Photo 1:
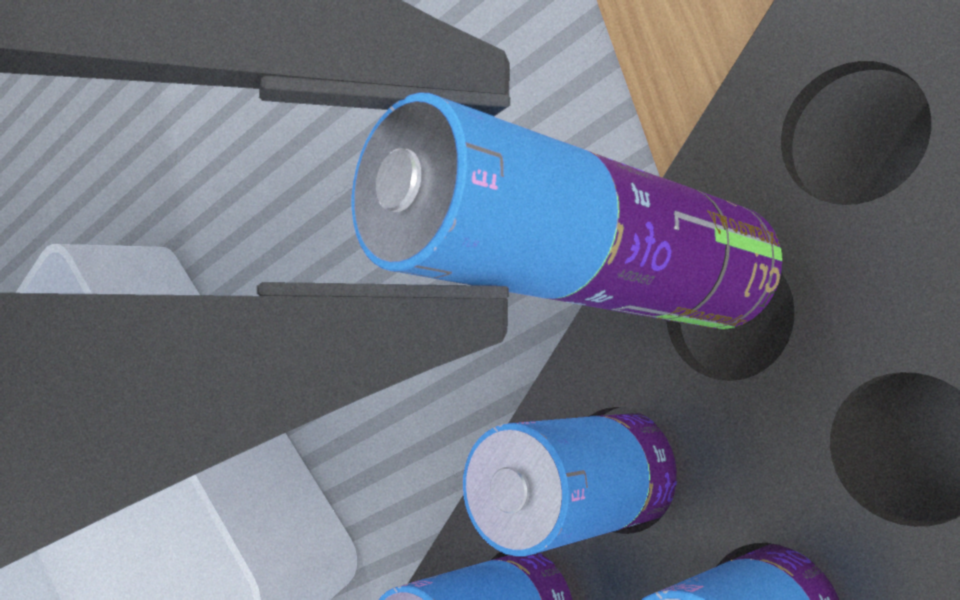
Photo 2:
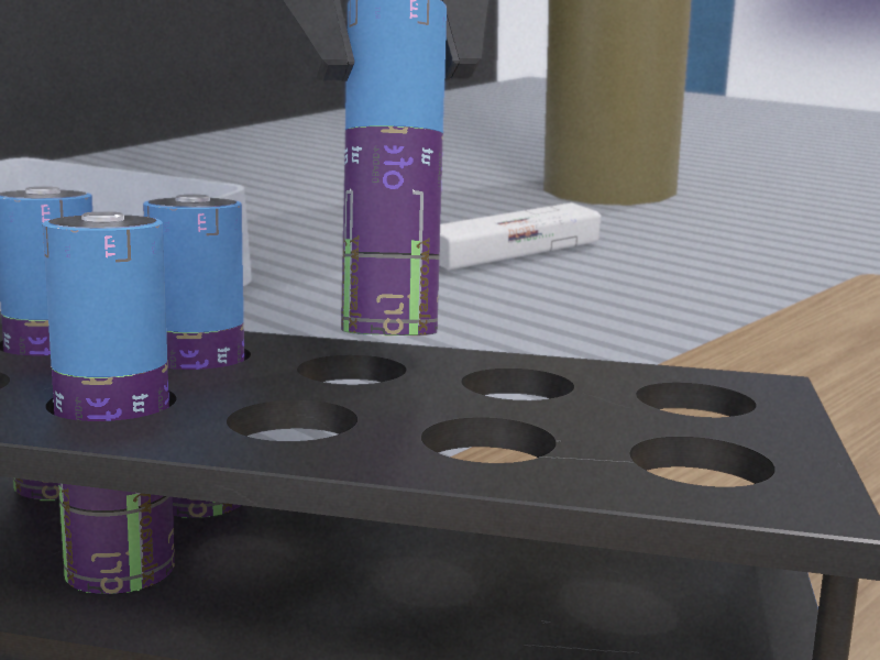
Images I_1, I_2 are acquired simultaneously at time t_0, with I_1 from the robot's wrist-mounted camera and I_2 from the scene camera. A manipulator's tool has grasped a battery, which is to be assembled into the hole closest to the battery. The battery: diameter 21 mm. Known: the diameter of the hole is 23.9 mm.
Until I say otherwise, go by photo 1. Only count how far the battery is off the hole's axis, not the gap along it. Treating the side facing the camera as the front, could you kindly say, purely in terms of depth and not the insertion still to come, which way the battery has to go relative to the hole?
Toward the back
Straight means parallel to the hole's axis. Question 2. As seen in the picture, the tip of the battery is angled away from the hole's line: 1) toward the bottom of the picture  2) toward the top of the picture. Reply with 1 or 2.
1
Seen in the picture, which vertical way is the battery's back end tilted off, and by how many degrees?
Up, 2°
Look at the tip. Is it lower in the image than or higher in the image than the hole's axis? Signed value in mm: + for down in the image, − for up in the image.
-7.8
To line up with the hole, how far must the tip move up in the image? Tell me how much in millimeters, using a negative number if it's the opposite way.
-7.8
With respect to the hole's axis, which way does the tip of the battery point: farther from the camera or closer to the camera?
closer
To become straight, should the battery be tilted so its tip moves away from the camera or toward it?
It should be tilted so its tip moves away from the camera.
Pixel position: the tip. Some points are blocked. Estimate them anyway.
(725, 267)
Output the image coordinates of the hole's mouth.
(727, 313)
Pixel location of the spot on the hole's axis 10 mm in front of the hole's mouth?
(703, 310)
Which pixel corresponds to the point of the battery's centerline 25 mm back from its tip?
(636, 243)
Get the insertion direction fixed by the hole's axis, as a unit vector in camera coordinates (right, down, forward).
[0.62, 0.06, 0.79]
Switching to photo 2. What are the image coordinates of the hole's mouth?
(352, 368)
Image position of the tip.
(389, 332)
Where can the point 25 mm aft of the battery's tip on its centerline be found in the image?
(392, 216)
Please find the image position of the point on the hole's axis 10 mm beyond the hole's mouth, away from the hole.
(352, 324)
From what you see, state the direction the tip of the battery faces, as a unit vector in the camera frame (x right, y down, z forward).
[-0.03, 1.00, 0.07]
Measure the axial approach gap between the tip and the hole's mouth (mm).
8.4
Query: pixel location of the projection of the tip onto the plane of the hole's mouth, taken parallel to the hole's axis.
(388, 369)
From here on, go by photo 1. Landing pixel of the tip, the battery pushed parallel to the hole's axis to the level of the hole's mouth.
(744, 271)
